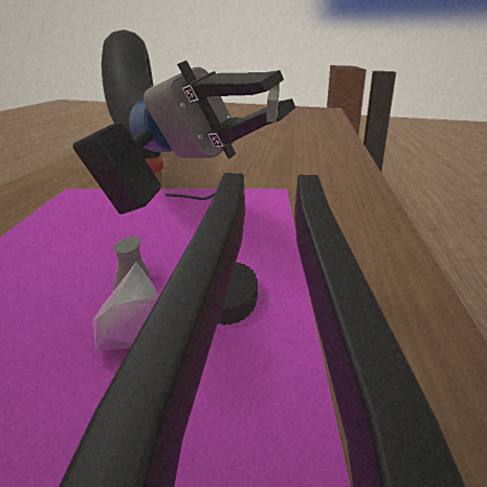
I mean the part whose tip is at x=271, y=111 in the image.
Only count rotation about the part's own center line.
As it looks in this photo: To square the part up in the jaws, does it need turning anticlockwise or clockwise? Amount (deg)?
Anticlockwise, 25°

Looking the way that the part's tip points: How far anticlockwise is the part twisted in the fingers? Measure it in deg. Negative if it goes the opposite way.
25

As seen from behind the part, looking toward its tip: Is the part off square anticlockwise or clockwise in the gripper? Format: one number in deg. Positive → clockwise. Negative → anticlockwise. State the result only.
-25
